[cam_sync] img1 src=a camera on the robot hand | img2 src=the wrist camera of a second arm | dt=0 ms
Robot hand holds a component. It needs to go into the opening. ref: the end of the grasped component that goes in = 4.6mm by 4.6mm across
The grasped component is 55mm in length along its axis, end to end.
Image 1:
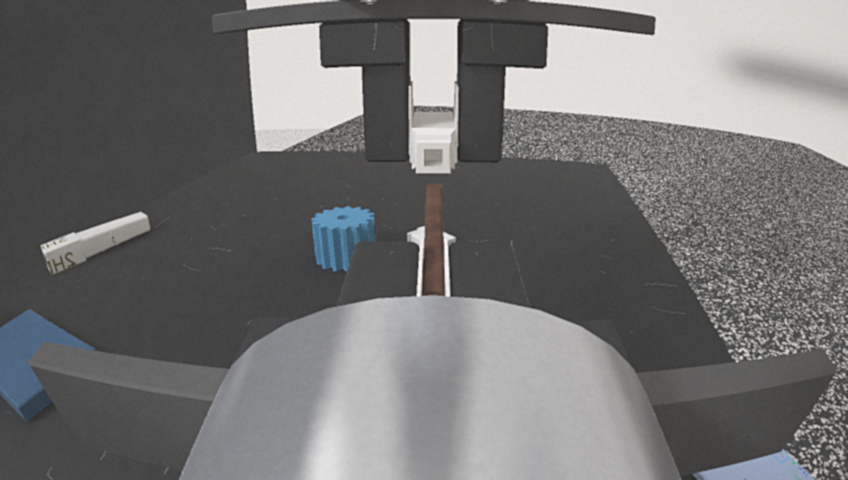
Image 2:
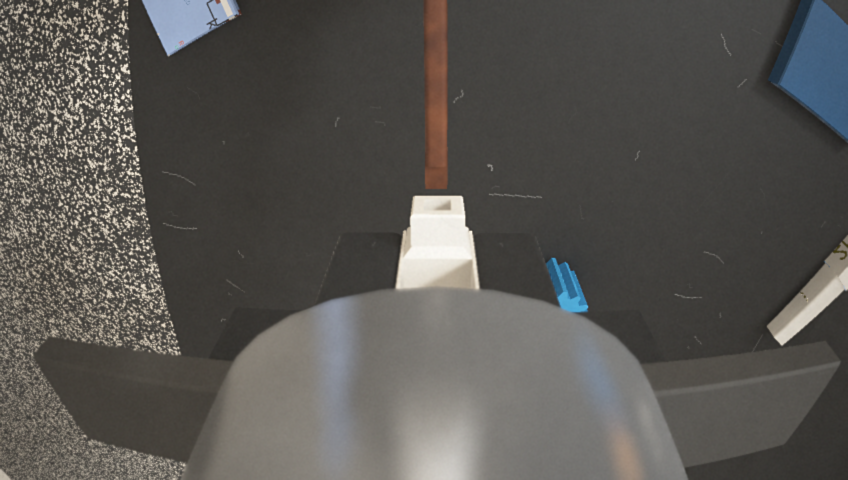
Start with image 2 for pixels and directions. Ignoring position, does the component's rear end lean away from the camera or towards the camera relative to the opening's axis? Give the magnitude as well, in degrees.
0°

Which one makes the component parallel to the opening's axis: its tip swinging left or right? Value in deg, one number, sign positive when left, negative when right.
0

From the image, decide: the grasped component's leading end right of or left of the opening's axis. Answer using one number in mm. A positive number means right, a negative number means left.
0

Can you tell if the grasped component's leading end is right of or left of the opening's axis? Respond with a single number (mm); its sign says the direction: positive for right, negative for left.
0

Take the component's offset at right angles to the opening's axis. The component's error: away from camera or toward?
Away from the camera.

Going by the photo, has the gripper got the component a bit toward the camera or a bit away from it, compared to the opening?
A bit away from the camera, 10 mm.
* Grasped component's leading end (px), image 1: (434, 190)
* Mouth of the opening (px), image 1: (433, 157)
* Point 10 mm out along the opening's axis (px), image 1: (433, 170)
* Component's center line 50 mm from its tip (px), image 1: (433, 290)
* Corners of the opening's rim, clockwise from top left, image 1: (424, 149), (442, 149), (442, 166), (424, 166)
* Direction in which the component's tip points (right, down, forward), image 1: [0.02, -0.48, 0.87]
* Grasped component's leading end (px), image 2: (436, 185)
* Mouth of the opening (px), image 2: (437, 204)
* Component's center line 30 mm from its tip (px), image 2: (435, 42)
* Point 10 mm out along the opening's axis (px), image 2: (437, 155)
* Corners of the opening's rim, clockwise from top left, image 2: (424, 199), (451, 199), (451, 210), (423, 210)
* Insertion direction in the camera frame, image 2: [0.01, 0.88, 0.47]
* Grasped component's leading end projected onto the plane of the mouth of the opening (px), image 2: (436, 185)
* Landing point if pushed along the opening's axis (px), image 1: (434, 190)

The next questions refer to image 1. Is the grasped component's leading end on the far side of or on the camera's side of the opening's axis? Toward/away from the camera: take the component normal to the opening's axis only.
Far side
